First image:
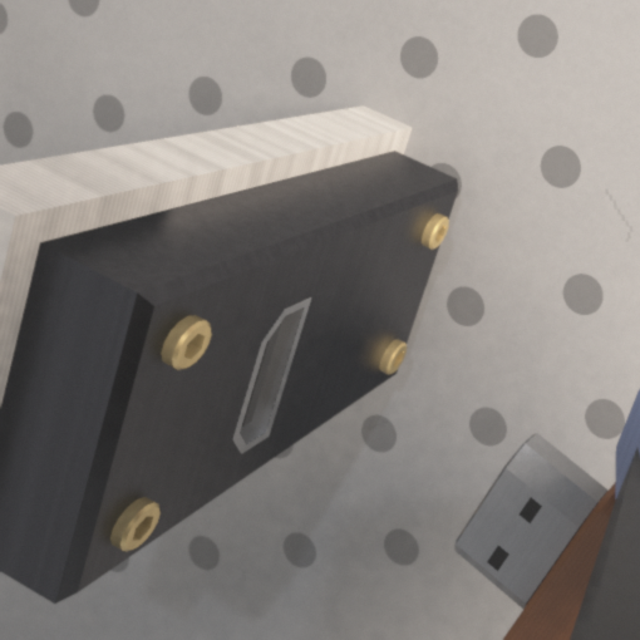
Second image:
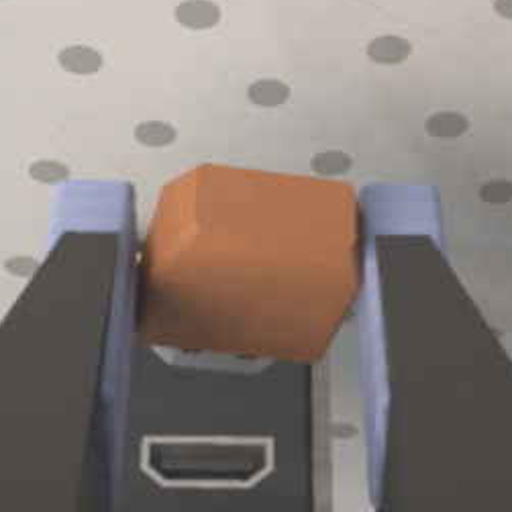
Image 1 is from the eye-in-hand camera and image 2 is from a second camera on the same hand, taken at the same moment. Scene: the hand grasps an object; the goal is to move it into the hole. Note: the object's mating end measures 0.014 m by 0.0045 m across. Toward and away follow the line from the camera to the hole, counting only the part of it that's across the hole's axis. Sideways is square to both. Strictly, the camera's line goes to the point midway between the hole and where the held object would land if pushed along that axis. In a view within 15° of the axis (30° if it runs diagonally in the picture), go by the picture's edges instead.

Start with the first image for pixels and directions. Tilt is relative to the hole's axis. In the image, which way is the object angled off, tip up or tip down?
Tip up
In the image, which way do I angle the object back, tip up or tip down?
Tip down
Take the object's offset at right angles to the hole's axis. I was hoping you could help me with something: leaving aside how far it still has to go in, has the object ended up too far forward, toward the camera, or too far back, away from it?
back
